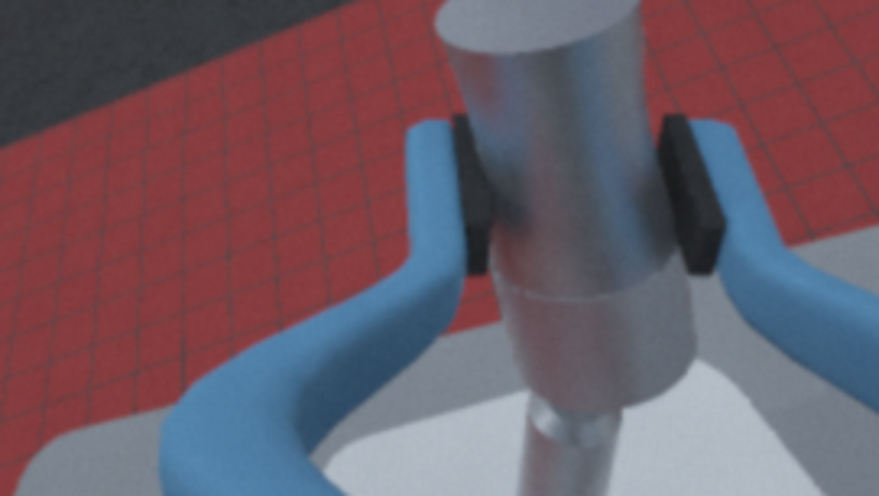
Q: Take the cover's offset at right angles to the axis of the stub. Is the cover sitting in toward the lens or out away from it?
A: in

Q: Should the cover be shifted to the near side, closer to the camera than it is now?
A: No

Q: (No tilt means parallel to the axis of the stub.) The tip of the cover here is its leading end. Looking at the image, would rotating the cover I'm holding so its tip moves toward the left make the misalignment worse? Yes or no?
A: No

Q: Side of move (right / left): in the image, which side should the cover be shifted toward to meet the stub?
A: Left

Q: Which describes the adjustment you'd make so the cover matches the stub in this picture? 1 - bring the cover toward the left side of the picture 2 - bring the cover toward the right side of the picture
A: 1

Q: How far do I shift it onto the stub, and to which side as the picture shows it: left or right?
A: 1.8 mm to the left

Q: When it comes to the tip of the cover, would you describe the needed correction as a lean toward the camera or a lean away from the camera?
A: Away

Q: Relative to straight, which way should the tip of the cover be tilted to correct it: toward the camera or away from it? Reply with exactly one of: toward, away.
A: away

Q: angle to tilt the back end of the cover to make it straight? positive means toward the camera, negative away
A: +3°
